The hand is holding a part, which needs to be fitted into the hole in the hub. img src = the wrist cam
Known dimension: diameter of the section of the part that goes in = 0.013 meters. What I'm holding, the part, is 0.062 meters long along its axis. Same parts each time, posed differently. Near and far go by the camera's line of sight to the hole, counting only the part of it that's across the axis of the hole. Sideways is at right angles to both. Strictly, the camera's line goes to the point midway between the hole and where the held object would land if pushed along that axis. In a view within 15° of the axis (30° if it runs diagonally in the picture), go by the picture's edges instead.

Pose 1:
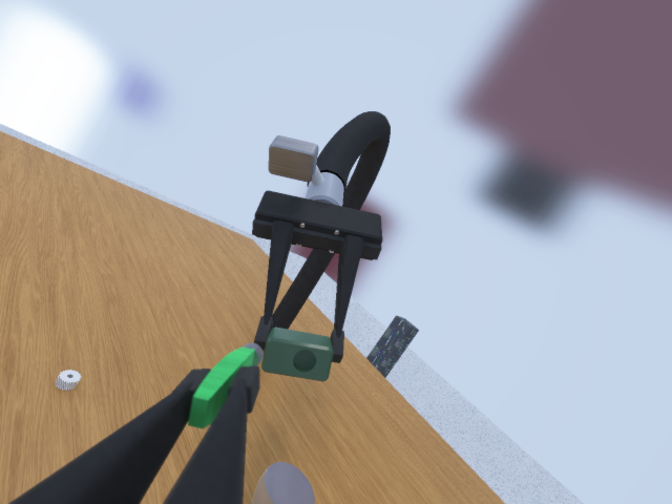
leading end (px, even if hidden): [251, 354]
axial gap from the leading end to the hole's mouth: 28 mm

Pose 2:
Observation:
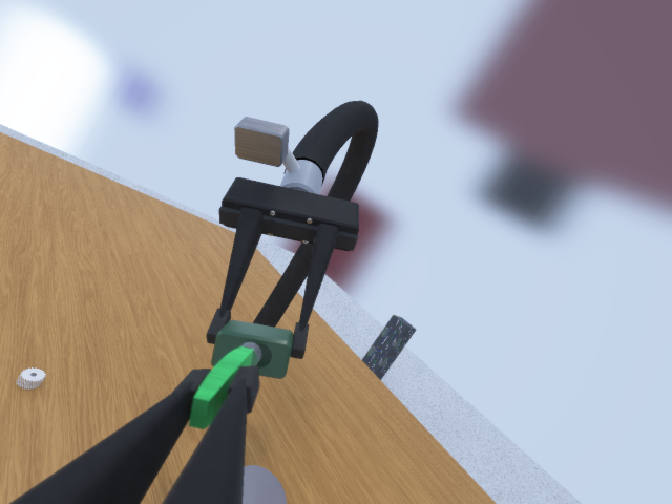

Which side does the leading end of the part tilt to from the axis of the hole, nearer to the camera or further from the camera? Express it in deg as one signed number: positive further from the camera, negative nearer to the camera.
-3
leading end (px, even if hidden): [250, 353]
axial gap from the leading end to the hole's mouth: 11 mm

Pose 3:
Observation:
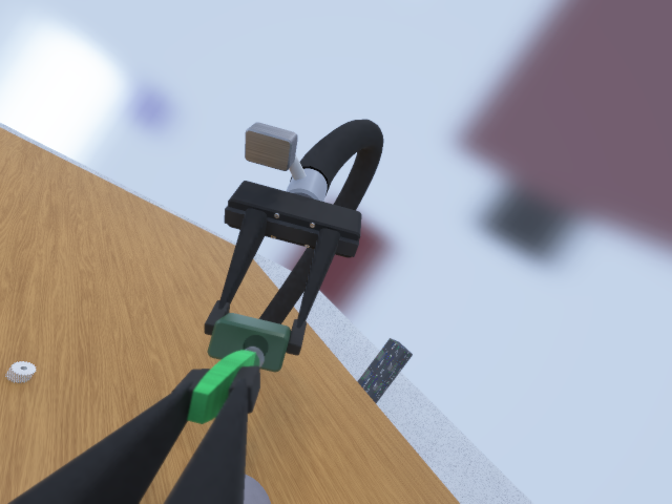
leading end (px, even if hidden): [252, 358]
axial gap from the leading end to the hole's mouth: 12 mm

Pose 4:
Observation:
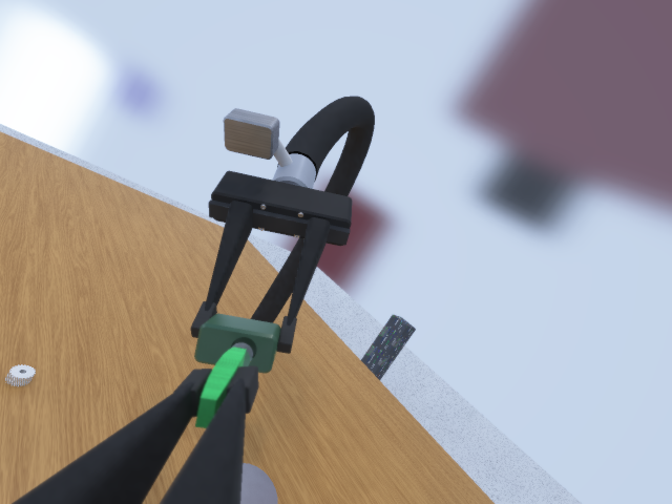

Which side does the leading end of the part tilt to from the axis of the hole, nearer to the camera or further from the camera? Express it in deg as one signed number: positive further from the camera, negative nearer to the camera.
0
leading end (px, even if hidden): [241, 353]
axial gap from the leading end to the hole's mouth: 7 mm

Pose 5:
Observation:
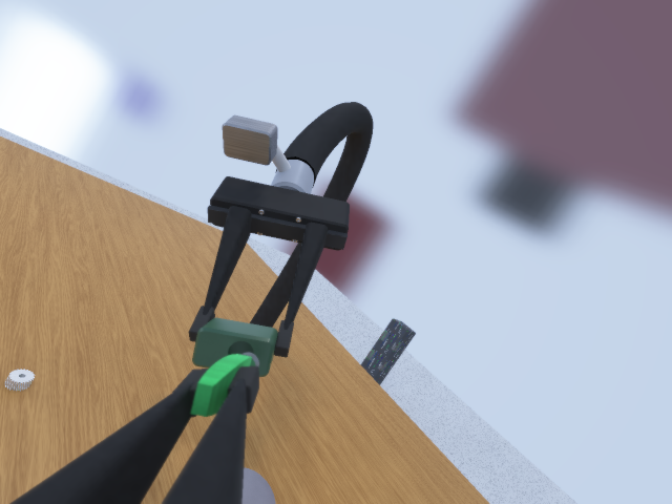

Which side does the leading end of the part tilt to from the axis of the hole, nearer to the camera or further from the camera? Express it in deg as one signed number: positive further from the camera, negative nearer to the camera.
6
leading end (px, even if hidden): [247, 364]
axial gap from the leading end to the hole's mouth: 10 mm

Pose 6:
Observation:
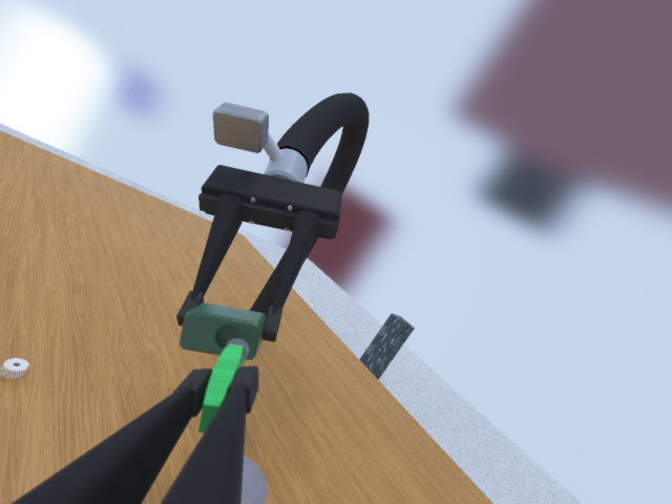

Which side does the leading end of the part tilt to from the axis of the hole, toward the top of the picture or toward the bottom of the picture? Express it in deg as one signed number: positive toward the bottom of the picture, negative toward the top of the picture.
-5
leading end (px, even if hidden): [236, 349]
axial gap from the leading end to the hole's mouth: 11 mm

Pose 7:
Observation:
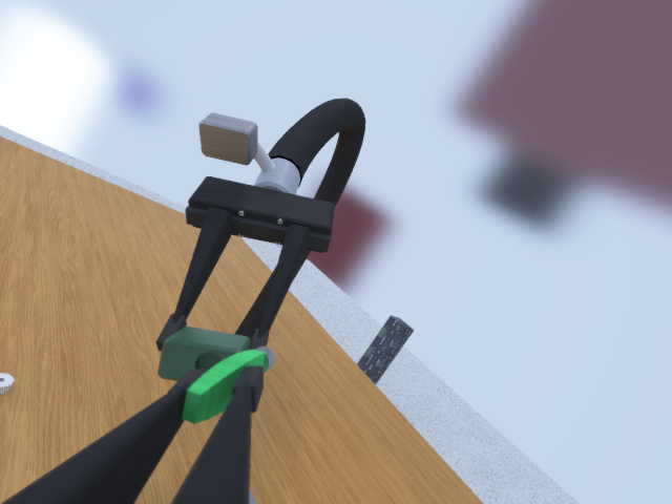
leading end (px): [264, 357]
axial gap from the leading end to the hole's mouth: 3 mm

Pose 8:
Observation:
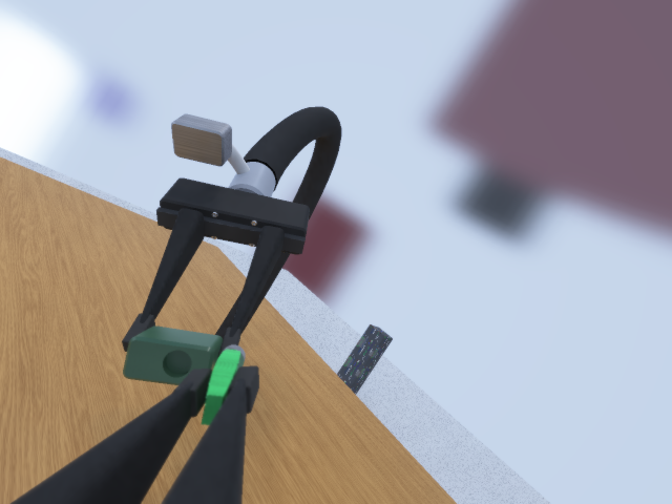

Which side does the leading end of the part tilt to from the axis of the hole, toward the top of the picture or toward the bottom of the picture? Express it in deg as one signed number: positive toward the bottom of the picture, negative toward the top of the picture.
0
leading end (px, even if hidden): [233, 356]
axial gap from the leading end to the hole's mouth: 1 mm
